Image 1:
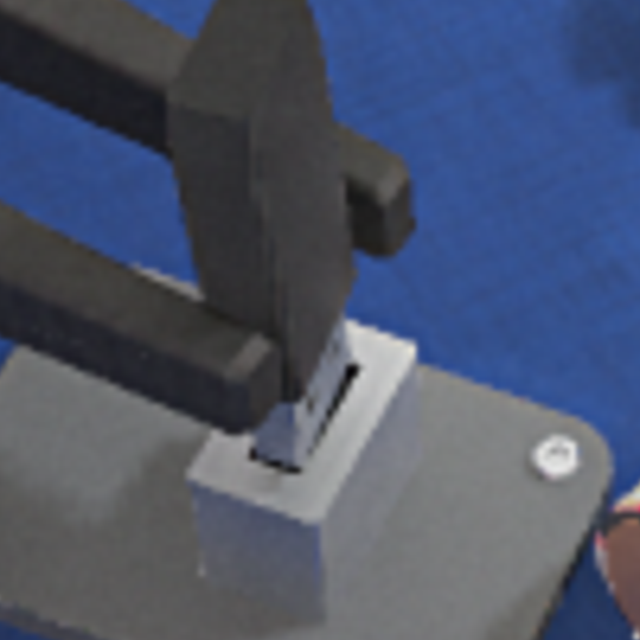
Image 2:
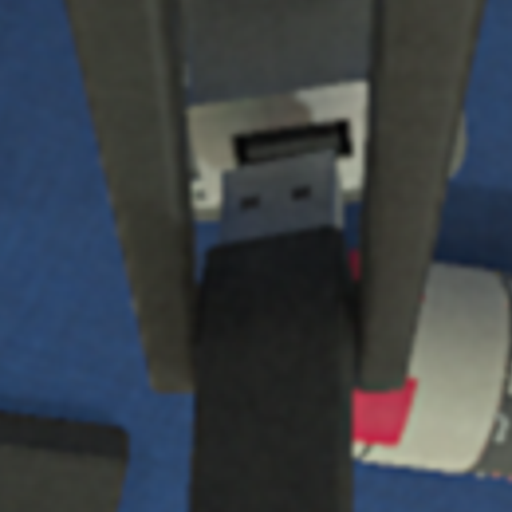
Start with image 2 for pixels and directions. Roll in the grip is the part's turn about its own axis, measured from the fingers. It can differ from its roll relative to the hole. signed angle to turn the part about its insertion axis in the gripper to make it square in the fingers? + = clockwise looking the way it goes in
+14°

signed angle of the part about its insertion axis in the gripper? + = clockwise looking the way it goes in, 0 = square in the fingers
-14°

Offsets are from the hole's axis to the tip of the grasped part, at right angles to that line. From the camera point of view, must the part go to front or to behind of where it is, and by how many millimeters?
To front, 1 mm

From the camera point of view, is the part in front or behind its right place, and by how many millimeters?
Behind, 1 mm

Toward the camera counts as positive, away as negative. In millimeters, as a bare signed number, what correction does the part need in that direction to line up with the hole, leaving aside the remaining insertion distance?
1

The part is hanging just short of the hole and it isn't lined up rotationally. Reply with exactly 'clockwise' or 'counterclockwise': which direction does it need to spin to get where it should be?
clockwise

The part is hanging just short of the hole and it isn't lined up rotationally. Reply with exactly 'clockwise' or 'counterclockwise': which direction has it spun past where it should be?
counterclockwise

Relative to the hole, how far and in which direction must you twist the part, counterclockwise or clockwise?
Twist it 6° clockwise.

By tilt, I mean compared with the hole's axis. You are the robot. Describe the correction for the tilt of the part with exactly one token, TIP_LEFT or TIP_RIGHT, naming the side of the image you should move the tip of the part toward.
TIP_LEFT

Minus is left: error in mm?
-1 mm
